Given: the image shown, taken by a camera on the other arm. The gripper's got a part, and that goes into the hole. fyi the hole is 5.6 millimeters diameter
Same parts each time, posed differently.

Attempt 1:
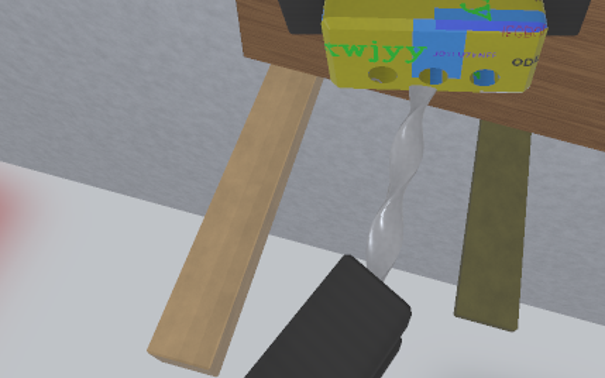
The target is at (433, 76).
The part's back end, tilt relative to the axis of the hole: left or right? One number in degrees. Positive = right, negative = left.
-13
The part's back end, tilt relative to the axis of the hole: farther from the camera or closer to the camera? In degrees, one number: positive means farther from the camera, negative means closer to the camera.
13
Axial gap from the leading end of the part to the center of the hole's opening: 7.1 mm

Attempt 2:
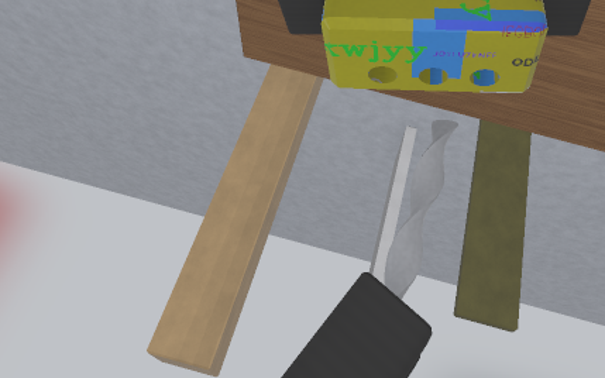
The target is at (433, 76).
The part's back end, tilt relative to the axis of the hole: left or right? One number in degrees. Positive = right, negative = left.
-16
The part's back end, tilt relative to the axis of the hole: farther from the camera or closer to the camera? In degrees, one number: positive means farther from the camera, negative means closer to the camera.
-1
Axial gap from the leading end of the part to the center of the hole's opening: 8.6 mm

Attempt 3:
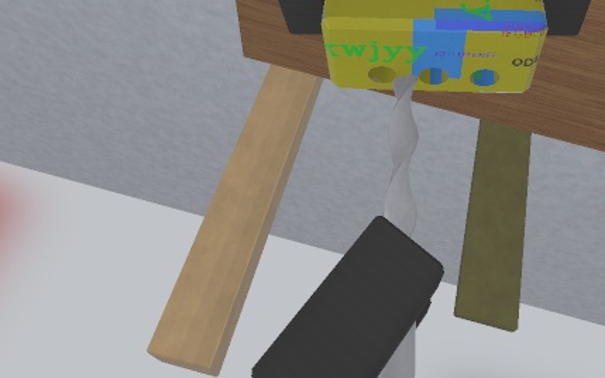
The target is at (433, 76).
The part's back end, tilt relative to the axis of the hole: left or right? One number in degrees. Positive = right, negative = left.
0
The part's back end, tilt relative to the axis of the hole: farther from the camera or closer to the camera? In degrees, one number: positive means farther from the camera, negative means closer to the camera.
0
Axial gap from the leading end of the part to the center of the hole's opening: 1.1 mm

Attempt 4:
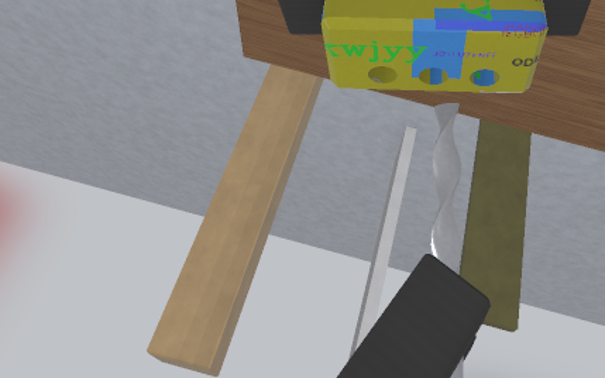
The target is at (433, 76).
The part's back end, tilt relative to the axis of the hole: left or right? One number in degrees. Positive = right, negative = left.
-1
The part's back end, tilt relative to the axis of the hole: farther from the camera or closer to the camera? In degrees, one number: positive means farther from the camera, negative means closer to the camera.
8
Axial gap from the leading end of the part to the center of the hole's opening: 3.3 mm

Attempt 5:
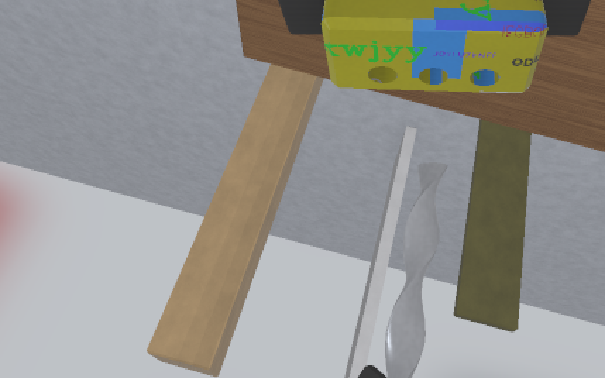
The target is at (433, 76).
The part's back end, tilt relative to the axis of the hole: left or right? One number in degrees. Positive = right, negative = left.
-9
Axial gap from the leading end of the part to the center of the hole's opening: 18.8 mm

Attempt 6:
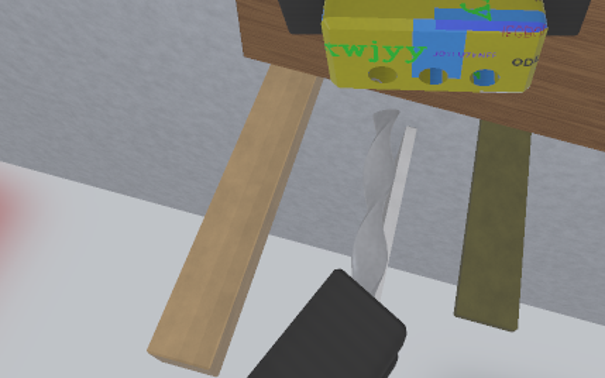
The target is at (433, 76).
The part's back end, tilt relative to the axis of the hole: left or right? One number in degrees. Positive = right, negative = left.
-3
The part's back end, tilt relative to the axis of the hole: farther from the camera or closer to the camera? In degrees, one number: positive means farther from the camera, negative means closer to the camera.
-2
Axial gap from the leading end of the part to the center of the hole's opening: 8.6 mm
